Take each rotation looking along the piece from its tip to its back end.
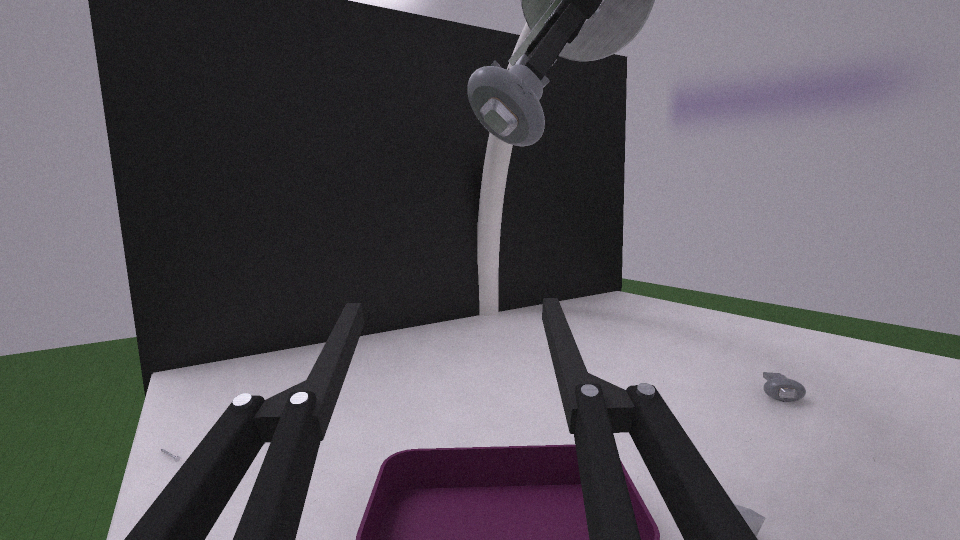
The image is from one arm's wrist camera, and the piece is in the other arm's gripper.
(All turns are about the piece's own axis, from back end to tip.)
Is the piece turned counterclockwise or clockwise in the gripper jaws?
Clockwise
